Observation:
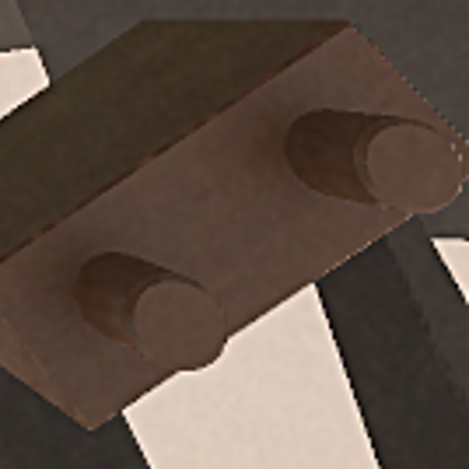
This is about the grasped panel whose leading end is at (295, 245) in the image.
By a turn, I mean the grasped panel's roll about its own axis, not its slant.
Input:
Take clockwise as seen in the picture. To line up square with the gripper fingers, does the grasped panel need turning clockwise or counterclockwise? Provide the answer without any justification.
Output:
Clockwise
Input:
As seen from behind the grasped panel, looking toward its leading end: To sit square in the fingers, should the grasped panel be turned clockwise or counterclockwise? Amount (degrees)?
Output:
Counterclockwise, 19 degrees
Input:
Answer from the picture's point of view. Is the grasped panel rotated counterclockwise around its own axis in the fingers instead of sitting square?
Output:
Yes
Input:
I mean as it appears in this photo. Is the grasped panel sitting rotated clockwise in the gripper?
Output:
No
